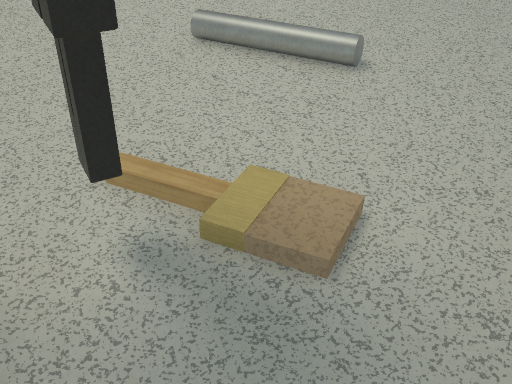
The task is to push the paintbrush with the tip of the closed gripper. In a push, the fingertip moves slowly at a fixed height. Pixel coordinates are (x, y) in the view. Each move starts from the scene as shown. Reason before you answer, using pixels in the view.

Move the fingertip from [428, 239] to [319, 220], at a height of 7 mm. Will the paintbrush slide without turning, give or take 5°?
Center of mass: [243, 204]
Looking along the push, its line passes 4 mm left of the center of mass.
That leaves almost no lever to turn it.
Answer: Yes.

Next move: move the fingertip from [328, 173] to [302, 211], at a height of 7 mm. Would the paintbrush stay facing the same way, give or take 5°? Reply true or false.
Center of mass: [243, 204]
Looking along the push, its line passes 33 mm left of the center of mass.
Pushing on the left turns it clockwise.
Answer: false

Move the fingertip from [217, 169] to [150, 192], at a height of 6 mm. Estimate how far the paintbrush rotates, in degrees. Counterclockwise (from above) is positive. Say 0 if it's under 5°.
Center of mass: [243, 204]
Looking along the push, its line passes 39 mm right of the center of mass.
Pushing on the right turns it counterclockwise.
Answer: 23

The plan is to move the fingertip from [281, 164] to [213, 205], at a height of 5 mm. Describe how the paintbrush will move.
Center of mass: [243, 204]
Looking along the push, its line passes 12 mm right of the center of mass.
Pushing on the right turns it counterclockwise.
Answer: It slides, and turns counterclockwise by about 20° (seen from above).

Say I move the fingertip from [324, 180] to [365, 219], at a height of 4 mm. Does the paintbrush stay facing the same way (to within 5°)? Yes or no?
Center of mass: [243, 204]
Looking along the push, its line passes 56 mm left of the center of mass.
Pushing on the left turns it clockwise.
Answer: No
